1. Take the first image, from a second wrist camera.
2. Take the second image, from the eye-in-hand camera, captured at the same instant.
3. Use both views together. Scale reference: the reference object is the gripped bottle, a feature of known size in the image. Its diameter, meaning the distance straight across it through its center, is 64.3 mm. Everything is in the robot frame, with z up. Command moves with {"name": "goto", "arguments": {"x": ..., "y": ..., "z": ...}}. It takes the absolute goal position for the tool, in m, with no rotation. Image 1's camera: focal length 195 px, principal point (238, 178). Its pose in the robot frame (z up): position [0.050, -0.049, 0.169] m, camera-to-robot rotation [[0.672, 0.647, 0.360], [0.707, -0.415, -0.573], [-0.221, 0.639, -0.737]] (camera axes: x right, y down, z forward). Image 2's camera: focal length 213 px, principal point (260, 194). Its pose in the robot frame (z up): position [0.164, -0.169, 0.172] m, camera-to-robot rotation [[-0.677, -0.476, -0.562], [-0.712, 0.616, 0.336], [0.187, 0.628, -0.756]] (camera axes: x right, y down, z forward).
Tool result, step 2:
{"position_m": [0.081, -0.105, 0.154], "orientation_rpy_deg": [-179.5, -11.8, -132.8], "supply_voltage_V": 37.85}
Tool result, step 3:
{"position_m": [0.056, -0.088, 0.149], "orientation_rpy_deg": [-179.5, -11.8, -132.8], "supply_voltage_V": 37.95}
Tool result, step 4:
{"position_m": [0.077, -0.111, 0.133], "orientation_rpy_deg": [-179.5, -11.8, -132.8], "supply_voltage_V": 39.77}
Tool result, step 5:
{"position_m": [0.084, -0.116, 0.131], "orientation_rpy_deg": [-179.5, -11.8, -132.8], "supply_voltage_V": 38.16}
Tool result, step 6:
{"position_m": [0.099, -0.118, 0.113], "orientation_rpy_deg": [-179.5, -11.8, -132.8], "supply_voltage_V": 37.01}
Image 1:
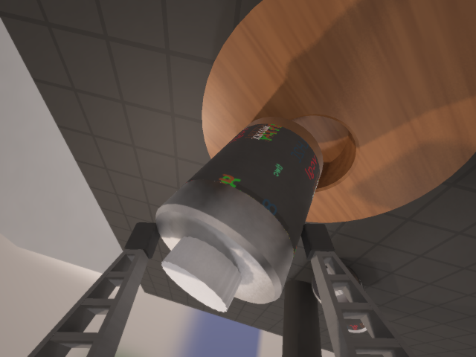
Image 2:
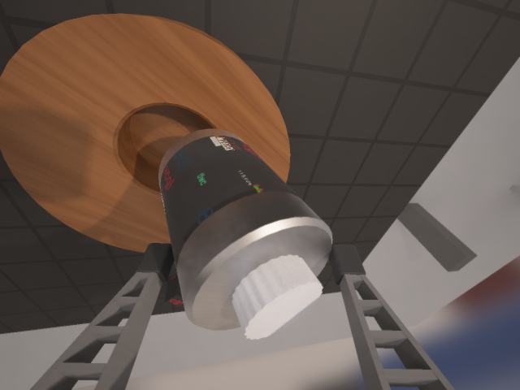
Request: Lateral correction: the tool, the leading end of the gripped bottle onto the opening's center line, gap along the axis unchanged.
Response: {"name": "goto", "arguments": {"x": 0.120, "y": -0.106, "z": 0.113}}
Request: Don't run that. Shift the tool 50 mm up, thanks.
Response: {"name": "goto", "arguments": {"x": 0.099, "y": -0.118, "z": 0.163}}
